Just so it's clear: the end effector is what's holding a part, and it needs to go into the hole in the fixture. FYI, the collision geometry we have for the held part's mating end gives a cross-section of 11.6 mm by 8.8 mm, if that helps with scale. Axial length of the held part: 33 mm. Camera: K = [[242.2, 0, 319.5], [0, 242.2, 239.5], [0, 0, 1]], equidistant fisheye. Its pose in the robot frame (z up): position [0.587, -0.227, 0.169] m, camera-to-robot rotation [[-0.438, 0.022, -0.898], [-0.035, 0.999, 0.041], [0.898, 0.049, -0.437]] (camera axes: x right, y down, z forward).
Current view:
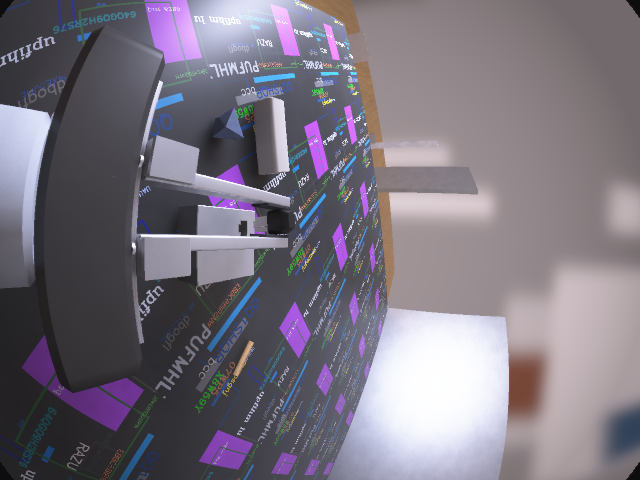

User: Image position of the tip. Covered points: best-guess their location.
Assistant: (257, 225)

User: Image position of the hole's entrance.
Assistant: (243, 228)

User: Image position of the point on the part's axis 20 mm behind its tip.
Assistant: (277, 222)

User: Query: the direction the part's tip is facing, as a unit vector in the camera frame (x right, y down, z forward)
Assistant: [-0.89, 0.07, 0.45]

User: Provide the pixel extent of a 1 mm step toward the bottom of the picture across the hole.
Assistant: 1.2

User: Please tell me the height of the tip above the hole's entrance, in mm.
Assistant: 11 mm

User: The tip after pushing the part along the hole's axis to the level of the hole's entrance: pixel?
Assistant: (247, 224)

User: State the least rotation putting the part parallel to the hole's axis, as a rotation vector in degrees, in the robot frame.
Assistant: [-7, 0, 0]

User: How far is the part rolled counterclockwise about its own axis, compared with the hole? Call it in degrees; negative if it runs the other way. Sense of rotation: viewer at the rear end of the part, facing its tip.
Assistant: -2

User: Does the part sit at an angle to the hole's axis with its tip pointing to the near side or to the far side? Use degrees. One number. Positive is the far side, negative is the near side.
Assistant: 0

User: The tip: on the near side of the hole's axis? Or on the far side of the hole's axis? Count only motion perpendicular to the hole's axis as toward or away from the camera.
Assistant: Far side

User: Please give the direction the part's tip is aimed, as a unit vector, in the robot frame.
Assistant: [-0.01, 0.12, -0.99]

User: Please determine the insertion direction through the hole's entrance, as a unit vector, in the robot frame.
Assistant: [0.00, 0.00, -1.00]

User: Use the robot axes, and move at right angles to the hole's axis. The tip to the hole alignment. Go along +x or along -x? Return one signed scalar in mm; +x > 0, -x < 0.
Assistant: 4

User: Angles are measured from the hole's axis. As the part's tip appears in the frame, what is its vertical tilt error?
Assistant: Tip tilted down

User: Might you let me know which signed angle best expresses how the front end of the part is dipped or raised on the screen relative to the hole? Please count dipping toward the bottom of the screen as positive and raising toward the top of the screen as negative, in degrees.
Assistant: +7°
